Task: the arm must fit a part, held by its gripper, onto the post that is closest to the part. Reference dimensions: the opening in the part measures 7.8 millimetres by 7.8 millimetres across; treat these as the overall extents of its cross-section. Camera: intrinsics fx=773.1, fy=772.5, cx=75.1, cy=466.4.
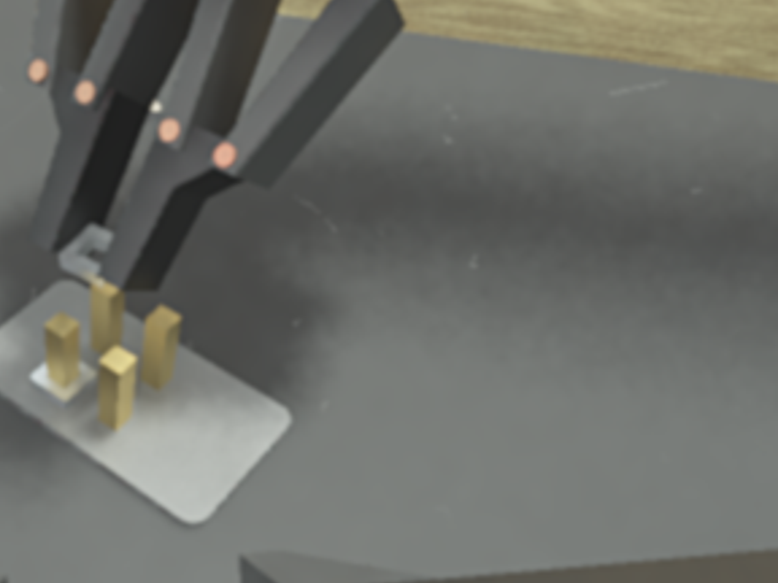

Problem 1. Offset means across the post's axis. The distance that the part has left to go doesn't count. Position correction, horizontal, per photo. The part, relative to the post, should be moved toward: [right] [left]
Right
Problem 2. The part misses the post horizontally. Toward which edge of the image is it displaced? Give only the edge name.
left
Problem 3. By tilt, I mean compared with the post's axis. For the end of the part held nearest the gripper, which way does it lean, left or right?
left
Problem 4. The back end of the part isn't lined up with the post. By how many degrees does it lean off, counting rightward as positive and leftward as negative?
-6.6°
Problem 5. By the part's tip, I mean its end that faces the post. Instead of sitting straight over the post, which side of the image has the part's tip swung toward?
Right
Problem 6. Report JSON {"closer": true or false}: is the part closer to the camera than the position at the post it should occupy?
{"closer": true}
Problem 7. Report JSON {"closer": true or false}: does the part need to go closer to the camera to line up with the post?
{"closer": false}
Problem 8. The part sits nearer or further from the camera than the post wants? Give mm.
Nearer, 4.2 mm.
